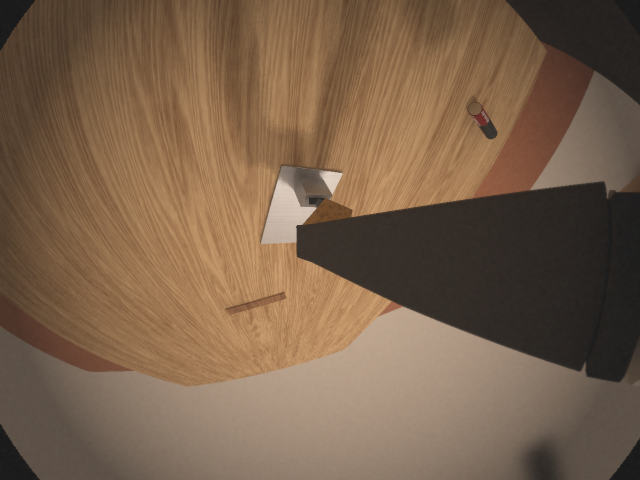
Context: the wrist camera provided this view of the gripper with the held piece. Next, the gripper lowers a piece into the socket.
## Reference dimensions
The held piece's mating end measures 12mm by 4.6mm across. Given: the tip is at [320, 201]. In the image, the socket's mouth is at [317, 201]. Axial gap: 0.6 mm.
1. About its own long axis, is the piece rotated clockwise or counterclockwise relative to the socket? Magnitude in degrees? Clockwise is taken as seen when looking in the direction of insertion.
clockwise, 19°
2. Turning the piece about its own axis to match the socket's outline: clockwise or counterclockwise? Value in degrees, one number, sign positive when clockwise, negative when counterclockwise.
-19
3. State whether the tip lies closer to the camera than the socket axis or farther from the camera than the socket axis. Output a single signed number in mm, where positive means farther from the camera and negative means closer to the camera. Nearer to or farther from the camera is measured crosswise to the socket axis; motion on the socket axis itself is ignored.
1.3
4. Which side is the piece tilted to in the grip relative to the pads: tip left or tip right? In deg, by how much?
0°
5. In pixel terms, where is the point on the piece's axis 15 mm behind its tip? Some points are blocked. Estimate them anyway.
[328, 217]
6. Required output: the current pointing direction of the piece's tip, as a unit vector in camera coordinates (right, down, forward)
[-0.35, -0.75, 0.57]
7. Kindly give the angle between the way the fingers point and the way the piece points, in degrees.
47°
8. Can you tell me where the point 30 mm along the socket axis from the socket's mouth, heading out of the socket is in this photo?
[334, 235]
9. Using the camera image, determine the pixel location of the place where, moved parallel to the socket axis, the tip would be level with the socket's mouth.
[320, 201]
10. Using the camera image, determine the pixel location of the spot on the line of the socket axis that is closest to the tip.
[317, 201]
